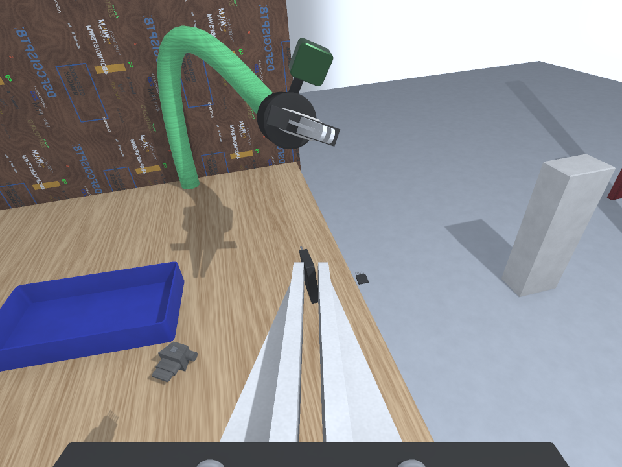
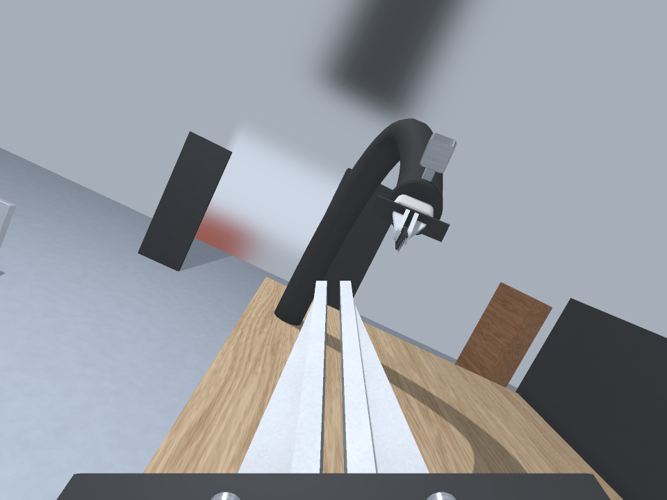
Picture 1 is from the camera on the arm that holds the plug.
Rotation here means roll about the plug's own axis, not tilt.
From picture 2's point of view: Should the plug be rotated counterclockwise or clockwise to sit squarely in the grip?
counterclockwise

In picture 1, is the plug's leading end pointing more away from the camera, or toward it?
away

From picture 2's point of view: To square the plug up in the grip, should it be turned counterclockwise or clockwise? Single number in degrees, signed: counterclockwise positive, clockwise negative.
9

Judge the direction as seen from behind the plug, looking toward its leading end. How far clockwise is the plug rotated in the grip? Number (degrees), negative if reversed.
-9
